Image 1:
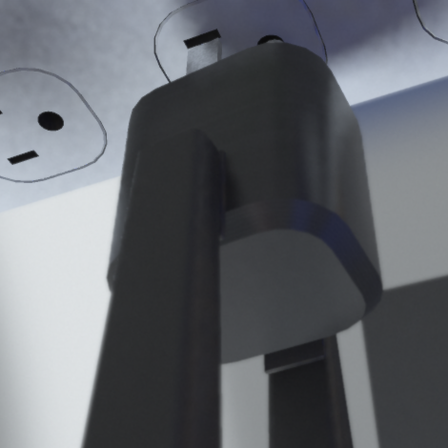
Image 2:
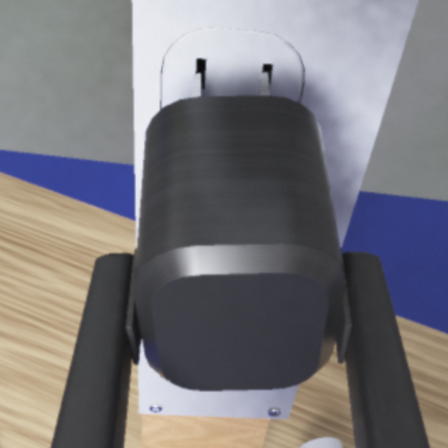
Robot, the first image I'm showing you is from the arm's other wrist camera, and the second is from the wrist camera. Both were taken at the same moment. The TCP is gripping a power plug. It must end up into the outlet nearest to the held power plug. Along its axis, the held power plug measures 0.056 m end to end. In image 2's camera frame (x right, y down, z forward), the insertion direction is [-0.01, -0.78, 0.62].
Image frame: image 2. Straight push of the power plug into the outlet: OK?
No. Turn the power plug 5° clockwise, as seen from its back end. Shift the power plug 1 mm to the near side. Then push it straight in.
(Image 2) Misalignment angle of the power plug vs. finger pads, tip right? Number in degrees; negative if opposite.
-1
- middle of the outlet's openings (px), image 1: (241, 56)
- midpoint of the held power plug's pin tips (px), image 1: (246, 61)
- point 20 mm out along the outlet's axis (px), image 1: (242, 129)
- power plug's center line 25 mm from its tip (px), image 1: (246, 154)
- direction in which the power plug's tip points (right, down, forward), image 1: [0.00, -0.77, 0.64]
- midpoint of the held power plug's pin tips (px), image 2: (230, 108)
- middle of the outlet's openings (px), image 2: (230, 98)
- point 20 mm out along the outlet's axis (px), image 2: (231, 165)
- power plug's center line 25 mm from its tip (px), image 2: (234, 196)
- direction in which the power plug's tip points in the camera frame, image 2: [-0.04, -0.78, 0.62]
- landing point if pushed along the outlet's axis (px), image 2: (230, 102)
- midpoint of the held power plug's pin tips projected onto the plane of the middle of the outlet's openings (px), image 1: (246, 55)
